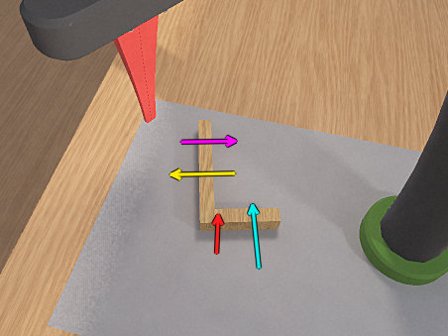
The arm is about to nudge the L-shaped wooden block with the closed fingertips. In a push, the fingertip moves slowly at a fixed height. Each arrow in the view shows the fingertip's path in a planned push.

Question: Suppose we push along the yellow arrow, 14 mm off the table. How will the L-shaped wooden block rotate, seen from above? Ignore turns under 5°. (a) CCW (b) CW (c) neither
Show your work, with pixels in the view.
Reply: The push goes from [233, 173] to [171, 174].
In the view, it goes mostly left.
The center of mass is at [218, 186].
The push's line passes above the center of mass.
Pushing left, above the center of mass, turns it counterclockwise.
Answer: a
